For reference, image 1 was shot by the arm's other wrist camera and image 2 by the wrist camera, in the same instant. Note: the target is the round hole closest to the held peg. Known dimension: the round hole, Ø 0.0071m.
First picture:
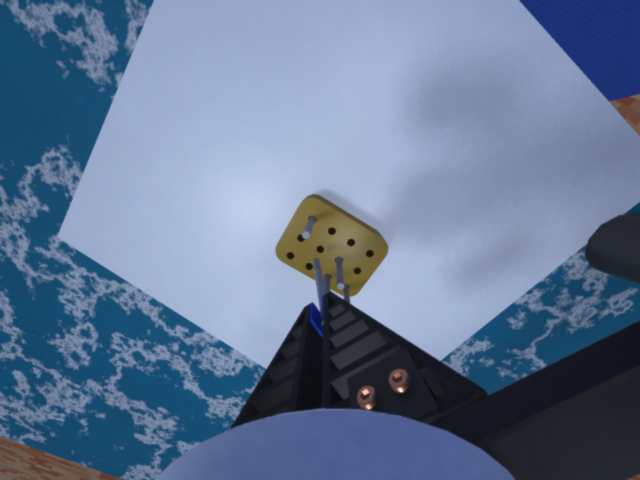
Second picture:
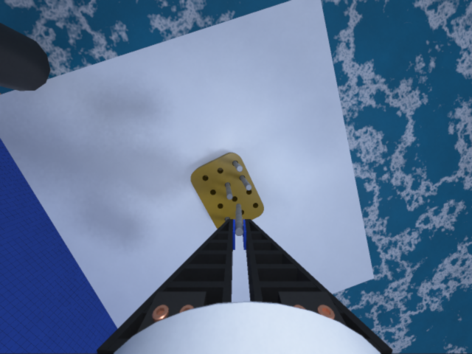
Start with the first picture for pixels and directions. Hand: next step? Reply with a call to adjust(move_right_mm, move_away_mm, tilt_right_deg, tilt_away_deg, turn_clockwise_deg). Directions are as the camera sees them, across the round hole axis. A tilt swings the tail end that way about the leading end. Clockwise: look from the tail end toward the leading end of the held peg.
adjust(1.6, -1.4, -9, -1, 0)
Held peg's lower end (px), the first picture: [316, 261]
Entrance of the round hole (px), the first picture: [320, 249]
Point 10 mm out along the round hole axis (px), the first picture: [319, 253]
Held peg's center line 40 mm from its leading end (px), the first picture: [321, 287]
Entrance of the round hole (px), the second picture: [234, 199]
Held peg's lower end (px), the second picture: [238, 205]
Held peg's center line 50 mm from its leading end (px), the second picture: [238, 220]
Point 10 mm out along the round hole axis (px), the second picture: [235, 201]
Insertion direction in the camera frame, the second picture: [-0.09, -0.18, 0.98]
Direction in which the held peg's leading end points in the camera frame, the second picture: [0.01, -0.07, 1.00]
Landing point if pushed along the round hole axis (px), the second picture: [236, 199]
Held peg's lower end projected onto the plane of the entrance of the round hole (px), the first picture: [318, 250]
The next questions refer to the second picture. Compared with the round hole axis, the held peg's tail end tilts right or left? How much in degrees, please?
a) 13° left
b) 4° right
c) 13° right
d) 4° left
d
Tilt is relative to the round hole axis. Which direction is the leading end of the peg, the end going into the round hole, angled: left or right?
right
